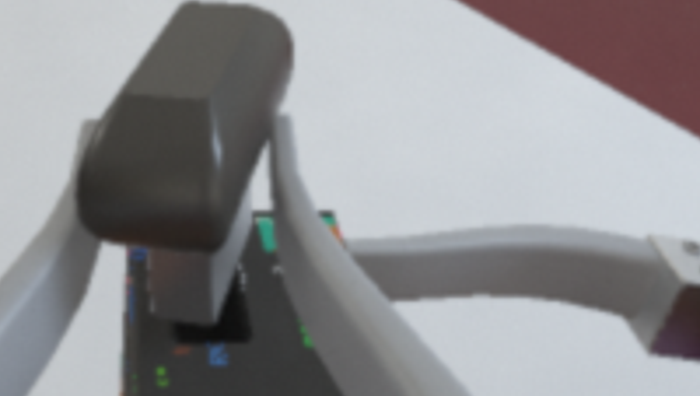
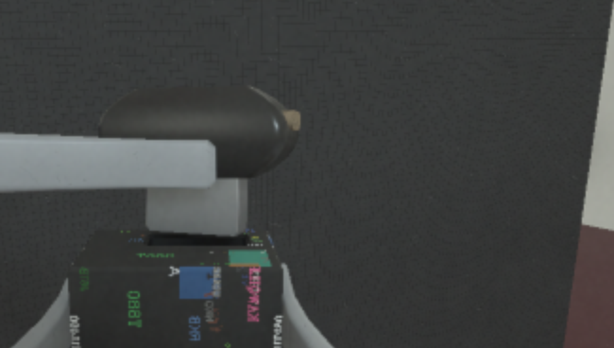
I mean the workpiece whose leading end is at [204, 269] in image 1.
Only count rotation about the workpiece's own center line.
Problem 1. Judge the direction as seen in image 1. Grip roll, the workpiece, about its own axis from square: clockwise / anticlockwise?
clockwise
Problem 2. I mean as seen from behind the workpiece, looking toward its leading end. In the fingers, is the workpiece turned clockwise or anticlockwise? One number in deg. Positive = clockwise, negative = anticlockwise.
+14
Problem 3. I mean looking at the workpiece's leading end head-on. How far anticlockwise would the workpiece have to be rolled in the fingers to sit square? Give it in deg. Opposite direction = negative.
-14
